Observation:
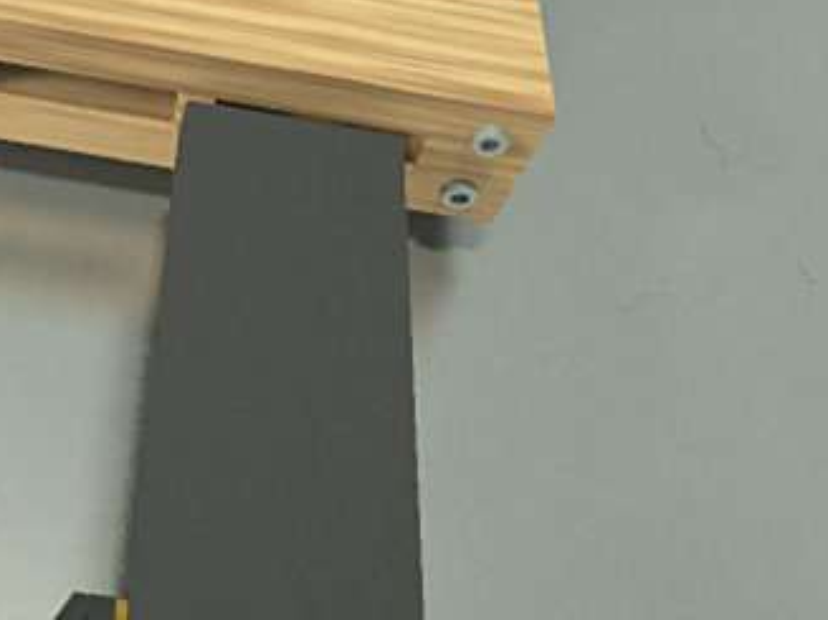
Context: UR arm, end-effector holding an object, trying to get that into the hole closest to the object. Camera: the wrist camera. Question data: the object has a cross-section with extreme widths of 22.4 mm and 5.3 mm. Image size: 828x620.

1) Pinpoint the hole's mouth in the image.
[316, 134]

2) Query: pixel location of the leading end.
[289, 133]

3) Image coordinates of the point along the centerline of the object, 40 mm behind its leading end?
[275, 519]

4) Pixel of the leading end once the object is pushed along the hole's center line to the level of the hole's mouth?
[290, 107]

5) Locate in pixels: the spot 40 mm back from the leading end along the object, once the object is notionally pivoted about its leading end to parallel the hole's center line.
[275, 520]

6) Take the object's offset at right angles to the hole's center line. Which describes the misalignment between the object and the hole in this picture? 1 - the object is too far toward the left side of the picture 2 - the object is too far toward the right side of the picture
1

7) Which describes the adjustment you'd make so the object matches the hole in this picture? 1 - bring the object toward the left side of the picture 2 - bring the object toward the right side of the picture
2

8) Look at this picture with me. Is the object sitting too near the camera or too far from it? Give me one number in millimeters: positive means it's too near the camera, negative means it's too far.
+4.4 mm

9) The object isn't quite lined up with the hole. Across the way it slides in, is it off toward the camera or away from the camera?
toward

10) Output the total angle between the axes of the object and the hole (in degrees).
0.2 degrees
